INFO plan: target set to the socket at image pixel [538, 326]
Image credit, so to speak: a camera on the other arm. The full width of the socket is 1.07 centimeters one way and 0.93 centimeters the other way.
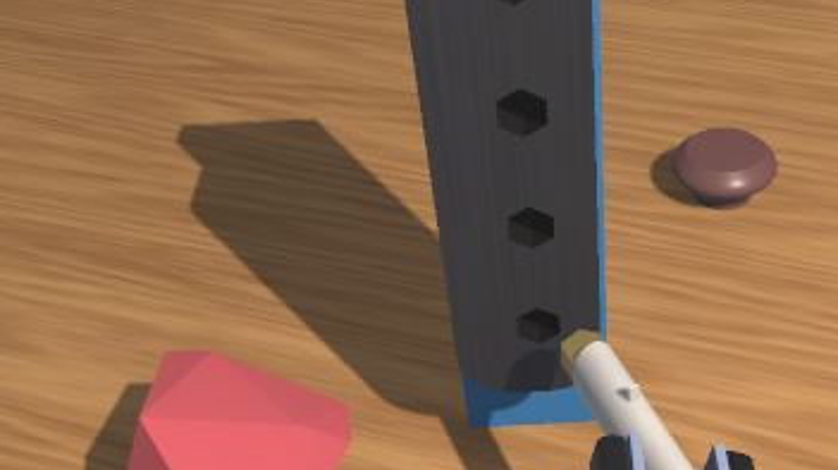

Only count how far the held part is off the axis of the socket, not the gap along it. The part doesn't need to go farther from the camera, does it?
Yes, it does.

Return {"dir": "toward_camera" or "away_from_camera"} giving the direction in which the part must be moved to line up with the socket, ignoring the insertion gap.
{"dir": "away_from_camera"}

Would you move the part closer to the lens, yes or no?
No

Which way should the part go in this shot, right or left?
It should go left.

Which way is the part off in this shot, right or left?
It's off to the right.

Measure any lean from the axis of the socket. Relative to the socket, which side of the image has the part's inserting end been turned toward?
Left

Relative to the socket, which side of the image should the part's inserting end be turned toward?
Right

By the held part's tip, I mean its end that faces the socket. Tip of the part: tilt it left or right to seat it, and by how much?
Right by 22°
